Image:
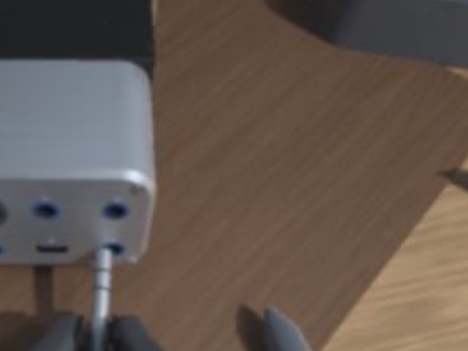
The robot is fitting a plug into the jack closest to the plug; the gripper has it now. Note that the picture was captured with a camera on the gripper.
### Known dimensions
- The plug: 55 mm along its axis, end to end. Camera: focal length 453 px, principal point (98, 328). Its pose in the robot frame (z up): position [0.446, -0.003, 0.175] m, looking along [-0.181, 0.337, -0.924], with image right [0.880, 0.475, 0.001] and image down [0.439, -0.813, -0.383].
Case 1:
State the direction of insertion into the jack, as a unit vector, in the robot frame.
[-0.47, 0.88, 0.00]
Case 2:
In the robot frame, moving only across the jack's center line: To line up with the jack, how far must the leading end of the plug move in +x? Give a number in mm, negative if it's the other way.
3.2
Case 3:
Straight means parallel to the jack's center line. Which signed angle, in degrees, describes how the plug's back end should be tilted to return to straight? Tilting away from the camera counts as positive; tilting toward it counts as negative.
-9°
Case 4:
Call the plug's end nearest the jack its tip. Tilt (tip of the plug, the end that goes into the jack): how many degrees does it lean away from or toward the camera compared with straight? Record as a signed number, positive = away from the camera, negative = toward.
-9°
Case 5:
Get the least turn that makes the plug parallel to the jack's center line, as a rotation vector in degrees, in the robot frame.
[-8, -4, 3]
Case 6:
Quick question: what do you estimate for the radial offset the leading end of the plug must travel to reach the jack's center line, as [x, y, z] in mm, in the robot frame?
[3.2, 1.7, 0.0]
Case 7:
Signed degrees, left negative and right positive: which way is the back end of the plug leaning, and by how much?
-4°
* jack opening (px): (113, 249)
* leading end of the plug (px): (104, 250)
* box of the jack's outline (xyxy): [104, 244, 122, 254]
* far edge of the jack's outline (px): (113, 254)
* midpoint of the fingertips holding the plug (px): (98, 342)
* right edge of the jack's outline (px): (122, 249)
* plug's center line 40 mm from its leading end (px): (97, 347)
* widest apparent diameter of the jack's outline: 18 px
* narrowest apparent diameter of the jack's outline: 10 px
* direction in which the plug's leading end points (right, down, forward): [0.06, -0.97, 0.24]
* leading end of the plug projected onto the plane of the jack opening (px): (104, 249)
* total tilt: 9°
